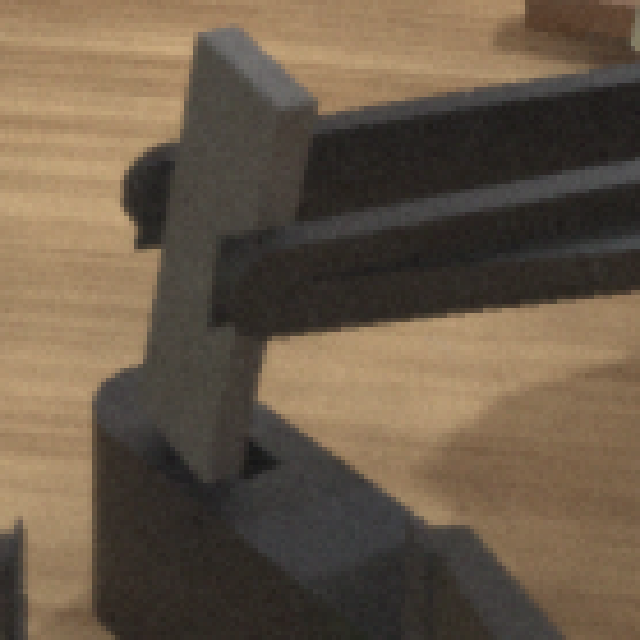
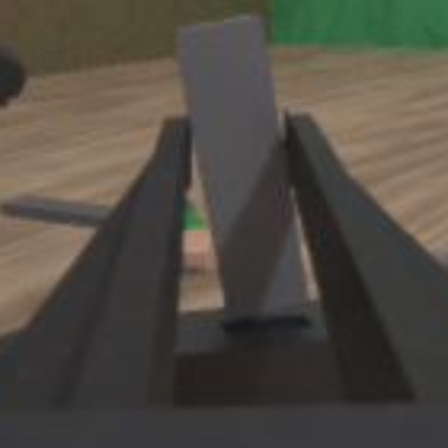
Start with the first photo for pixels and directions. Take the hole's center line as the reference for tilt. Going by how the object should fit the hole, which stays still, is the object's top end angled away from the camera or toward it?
The top end is angled 7 degrees toward the camera.
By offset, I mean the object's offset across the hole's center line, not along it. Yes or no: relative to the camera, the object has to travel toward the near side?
No
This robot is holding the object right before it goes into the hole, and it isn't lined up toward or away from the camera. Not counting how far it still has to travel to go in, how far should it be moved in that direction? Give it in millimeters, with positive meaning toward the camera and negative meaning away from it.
-2.0 mm
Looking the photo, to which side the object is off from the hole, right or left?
Left
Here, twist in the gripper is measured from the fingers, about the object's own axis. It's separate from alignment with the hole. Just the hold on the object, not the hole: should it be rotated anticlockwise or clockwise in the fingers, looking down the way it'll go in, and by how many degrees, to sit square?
Clockwise, 5°
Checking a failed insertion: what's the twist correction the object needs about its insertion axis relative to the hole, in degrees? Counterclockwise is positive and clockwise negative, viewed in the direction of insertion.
6°
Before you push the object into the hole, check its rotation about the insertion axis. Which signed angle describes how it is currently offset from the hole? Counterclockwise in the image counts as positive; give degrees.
-6°
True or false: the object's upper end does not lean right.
false
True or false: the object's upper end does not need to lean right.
true
